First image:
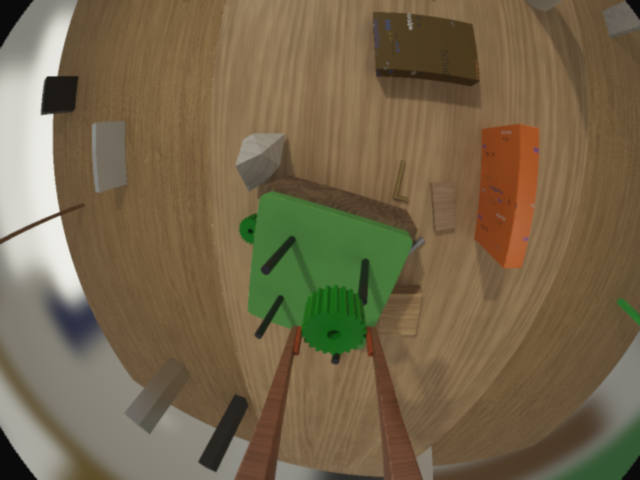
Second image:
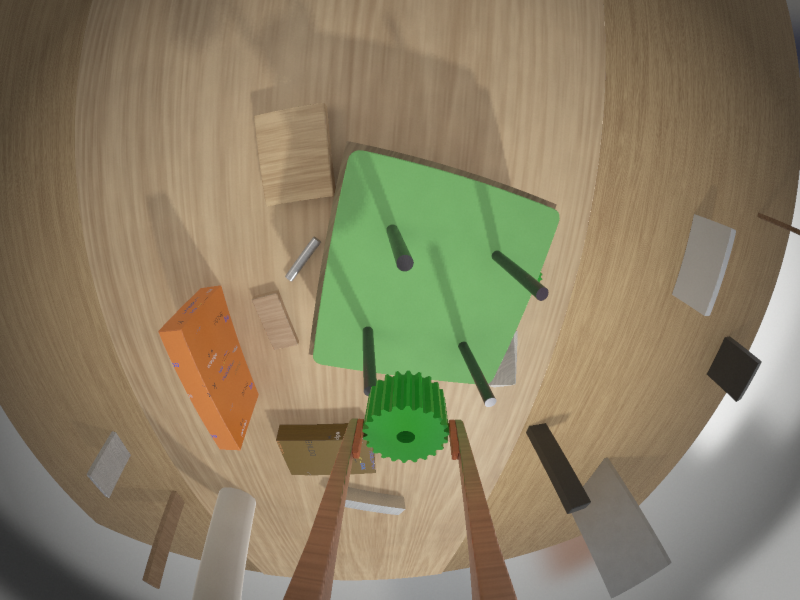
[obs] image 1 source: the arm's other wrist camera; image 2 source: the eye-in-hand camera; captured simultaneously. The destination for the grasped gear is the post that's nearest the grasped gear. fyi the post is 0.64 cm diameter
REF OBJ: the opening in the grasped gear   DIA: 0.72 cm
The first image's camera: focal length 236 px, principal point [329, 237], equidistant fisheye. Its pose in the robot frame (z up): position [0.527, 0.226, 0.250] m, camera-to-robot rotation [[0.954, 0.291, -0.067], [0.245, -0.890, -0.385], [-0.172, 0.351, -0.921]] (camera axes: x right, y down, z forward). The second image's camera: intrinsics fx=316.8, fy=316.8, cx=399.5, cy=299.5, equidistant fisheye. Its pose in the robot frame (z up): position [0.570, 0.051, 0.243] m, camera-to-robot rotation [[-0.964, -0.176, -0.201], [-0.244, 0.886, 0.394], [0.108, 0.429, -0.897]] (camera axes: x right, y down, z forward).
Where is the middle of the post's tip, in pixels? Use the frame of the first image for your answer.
[362, 301]
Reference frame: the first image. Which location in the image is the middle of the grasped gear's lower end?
[334, 308]
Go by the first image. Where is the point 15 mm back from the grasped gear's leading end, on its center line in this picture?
[334, 326]
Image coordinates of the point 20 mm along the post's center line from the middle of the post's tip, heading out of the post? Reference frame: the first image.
[359, 323]
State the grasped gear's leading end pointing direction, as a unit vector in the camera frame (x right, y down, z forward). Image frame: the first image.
[0.03, -0.39, 0.92]
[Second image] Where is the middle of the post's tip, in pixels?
[370, 391]
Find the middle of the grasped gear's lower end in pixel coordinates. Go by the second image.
[406, 401]
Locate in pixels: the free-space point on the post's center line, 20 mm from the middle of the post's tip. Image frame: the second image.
[372, 424]
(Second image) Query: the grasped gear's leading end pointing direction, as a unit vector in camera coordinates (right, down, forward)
[0.03, -0.39, 0.92]
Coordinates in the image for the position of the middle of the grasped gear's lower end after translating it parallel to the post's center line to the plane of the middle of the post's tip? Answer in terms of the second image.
[404, 388]
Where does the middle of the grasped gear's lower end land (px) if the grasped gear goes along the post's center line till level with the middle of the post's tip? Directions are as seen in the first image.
[336, 299]
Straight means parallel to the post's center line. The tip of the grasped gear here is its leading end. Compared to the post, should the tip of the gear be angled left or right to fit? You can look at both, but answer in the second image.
Left.
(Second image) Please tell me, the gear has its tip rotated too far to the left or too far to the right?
Too far to the right.
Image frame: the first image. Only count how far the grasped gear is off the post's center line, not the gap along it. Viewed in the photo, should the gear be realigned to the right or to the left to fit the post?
Right
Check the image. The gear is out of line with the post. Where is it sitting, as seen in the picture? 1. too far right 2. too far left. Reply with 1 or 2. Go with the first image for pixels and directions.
2
